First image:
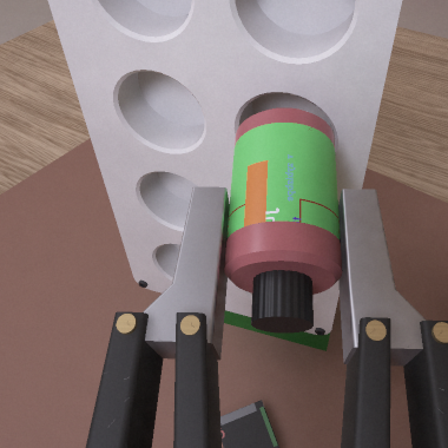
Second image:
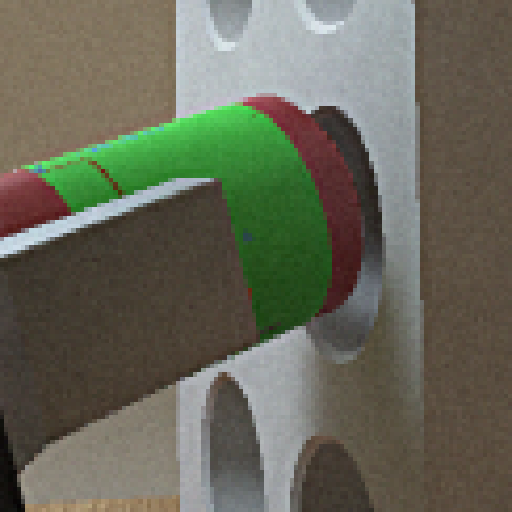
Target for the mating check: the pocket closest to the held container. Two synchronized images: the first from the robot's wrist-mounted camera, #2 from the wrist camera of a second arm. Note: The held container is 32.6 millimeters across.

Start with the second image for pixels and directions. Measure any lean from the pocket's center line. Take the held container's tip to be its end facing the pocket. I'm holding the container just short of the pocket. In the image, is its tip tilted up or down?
Up
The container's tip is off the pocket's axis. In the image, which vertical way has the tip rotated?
Up
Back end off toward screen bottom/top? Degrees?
Toward screen bottom, 15°
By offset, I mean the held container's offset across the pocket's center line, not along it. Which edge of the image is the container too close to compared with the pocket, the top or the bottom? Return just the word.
top
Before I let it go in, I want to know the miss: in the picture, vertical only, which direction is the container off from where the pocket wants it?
Up
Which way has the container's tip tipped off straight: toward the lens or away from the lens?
Away from the lens, by 13°.
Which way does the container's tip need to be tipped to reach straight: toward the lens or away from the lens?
Toward the lens, by 13°.
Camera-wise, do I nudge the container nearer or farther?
farther
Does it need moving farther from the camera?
Yes.
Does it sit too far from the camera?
No.
